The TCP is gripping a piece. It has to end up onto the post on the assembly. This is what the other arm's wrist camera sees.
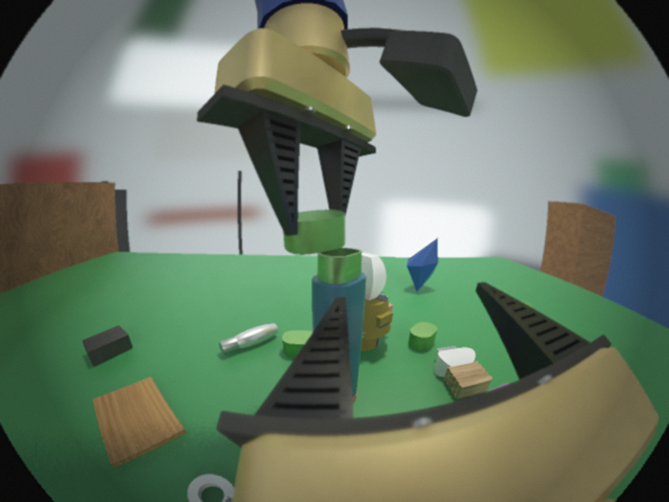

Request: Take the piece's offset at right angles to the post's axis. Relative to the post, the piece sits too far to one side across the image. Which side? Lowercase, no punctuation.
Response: left
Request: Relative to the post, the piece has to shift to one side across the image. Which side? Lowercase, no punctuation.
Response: right
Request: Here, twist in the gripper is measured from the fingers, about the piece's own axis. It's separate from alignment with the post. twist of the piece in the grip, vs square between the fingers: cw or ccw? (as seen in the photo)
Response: cw
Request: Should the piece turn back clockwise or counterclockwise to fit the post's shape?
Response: counterclockwise
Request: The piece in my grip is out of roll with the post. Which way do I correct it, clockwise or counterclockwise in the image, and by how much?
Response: Counterclockwise, by 26°.
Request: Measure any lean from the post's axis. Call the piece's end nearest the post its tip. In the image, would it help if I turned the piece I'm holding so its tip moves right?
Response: No
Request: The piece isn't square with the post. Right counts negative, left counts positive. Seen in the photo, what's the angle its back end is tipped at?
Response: 2°
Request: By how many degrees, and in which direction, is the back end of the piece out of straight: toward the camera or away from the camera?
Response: 10°, toward the camera
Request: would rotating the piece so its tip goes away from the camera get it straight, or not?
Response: no
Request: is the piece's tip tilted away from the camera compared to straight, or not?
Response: yes
